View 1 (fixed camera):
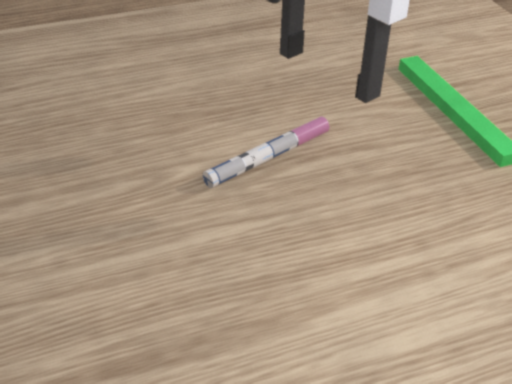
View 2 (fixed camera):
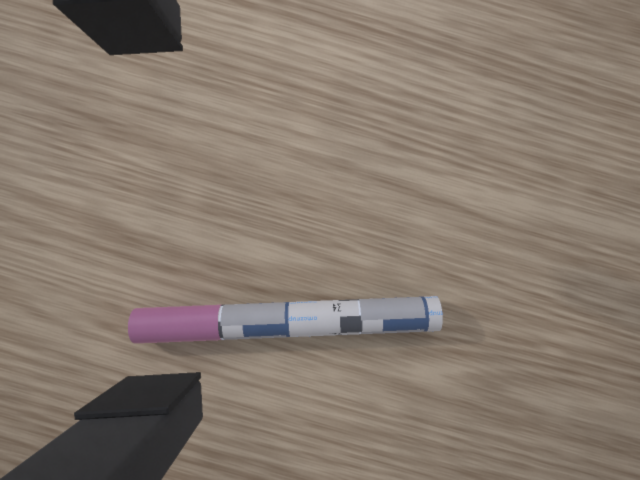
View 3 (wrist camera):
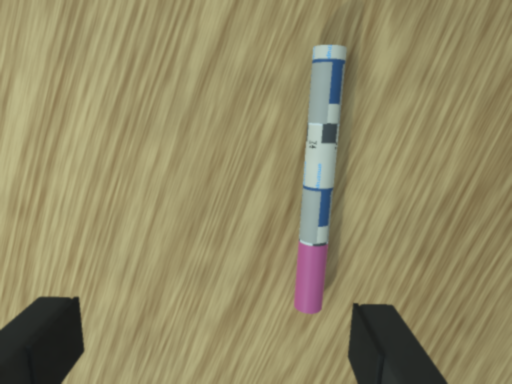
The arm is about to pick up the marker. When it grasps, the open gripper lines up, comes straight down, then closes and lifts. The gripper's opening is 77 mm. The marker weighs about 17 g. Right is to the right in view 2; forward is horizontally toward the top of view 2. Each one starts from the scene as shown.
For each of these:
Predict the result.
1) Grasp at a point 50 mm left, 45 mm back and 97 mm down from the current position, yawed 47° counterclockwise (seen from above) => A finger catches its edge, and pushes it aside.
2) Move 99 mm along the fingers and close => A finger hits the marker on the way in.
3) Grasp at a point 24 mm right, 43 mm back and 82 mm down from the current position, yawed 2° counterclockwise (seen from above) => The fingers miss it, and close on air.
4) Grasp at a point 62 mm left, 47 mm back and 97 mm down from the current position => The fingers miss it, and close on air.
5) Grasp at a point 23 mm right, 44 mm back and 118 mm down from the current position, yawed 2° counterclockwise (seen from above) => A finger hits the table on the way in.
